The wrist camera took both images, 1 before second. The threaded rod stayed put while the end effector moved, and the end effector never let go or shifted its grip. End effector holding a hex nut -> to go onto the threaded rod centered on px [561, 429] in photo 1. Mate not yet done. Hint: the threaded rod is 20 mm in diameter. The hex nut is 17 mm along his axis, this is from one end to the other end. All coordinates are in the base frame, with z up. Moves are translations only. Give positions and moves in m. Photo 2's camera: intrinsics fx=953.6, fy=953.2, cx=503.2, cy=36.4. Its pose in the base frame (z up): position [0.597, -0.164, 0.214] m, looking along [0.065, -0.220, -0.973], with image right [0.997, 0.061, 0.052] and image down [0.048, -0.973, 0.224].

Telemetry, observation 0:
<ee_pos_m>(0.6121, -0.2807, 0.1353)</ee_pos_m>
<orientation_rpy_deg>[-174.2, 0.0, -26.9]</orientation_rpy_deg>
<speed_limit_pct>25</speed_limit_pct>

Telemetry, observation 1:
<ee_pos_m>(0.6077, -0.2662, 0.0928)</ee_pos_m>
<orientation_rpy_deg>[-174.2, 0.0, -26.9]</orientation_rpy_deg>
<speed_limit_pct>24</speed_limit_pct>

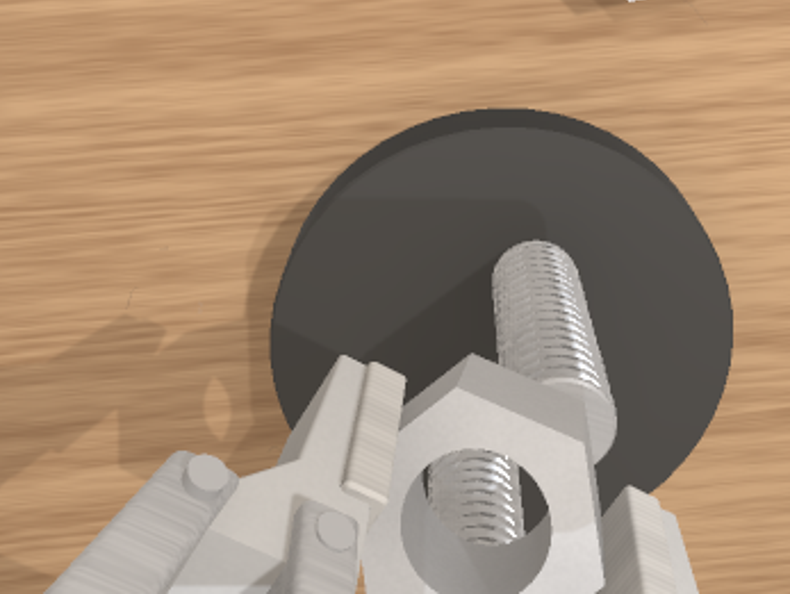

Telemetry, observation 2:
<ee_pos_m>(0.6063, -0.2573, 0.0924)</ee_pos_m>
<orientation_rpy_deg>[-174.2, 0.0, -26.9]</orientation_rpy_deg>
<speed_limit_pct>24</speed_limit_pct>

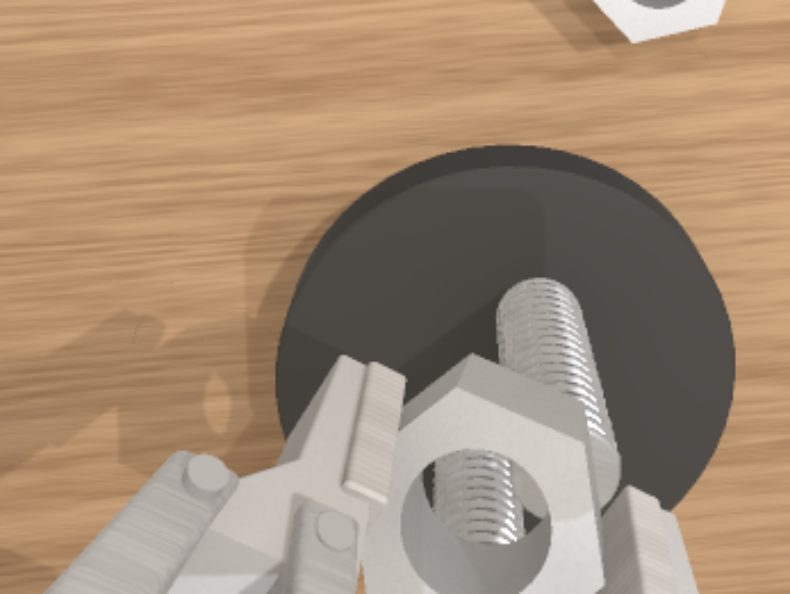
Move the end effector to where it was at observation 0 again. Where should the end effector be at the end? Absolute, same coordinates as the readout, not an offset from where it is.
(0.6121, -0.2807, 0.1353)

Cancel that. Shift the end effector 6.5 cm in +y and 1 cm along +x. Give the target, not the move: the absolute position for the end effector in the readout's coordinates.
(0.6163, -0.1923, 0.0924)

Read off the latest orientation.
[-174.2, 0.0, -26.9]
